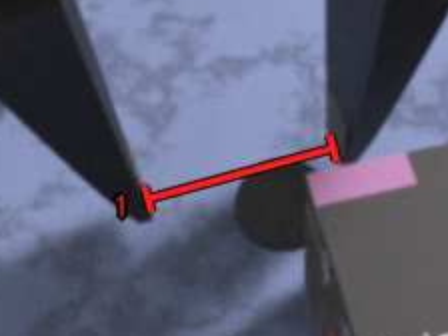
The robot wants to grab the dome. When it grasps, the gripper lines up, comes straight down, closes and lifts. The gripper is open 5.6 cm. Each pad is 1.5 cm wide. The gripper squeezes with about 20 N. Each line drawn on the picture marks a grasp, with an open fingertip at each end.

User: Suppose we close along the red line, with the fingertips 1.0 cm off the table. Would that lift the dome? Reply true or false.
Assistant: false
